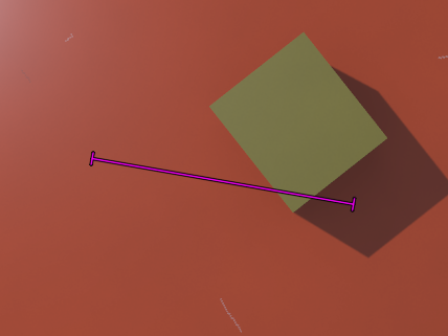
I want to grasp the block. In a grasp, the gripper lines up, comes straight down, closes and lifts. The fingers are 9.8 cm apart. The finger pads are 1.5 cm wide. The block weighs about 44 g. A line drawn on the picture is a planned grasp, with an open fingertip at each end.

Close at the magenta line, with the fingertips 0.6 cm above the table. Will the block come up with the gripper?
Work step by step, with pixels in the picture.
Open fingertips: (92, 158) and (353, 204)
Way in: clear.
The fingers overlap it by 2.0 cm from their tips.
They meet a corner or a slope.
That's too steep for friction to hold.
Answer: No
